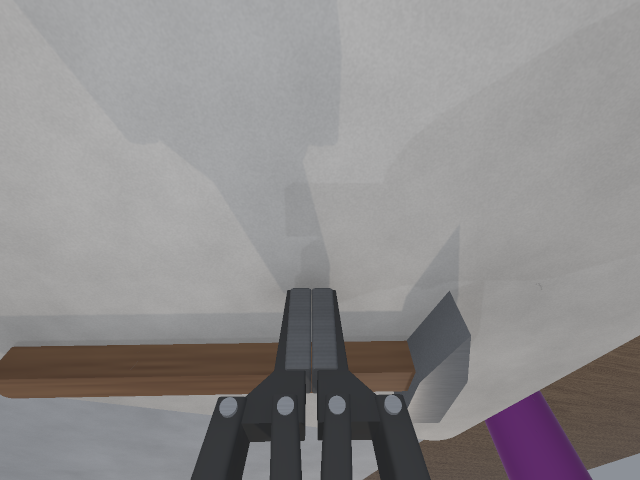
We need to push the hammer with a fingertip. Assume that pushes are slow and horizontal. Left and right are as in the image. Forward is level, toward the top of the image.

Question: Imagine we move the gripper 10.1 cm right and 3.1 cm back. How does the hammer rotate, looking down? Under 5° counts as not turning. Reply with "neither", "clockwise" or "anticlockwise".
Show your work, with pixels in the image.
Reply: The push goes from (311, 302) to (526, 341).
In the image, it goes mostly right.
The center of mass is at (399, 373). Projected to the push's height, it's at (397, 363).
The push's line passes above the center of mass.
Pushing right, above the center of mass, turns it clockwise.
Answer: clockwise
